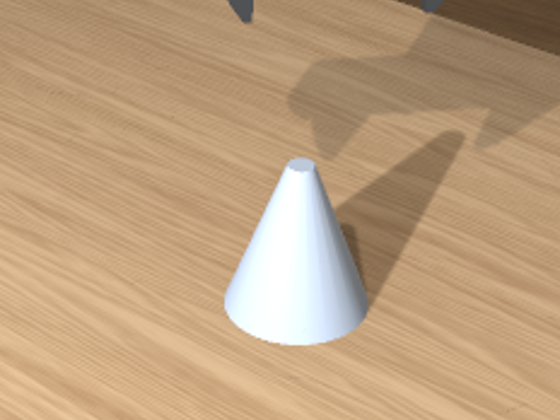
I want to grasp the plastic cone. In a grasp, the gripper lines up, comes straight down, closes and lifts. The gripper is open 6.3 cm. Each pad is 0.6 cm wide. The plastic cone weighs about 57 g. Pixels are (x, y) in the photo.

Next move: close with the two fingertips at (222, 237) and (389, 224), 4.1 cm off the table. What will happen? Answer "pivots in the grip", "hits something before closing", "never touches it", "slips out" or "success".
slips out
